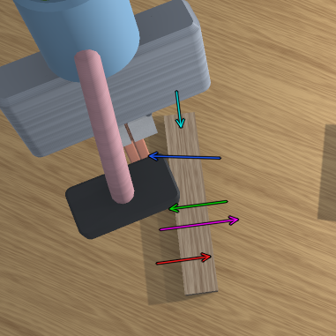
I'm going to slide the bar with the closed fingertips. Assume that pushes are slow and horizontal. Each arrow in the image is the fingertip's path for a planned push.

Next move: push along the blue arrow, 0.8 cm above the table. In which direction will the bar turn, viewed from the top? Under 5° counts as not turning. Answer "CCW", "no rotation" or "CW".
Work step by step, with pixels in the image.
The push goes from [219, 158] to [149, 156].
In the image, it goes mostly left.
The center of mass is at [190, 201].
The push's line passes above the center of mass.
Pushing left, above the center of mass, turns it counterclockwise.
Answer: CCW
